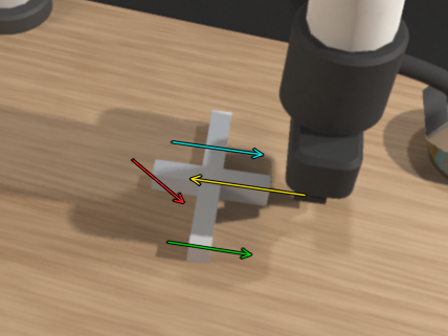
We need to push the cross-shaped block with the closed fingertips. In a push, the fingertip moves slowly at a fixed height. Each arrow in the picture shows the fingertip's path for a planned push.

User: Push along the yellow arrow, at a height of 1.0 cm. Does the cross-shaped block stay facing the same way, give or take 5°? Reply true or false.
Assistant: true
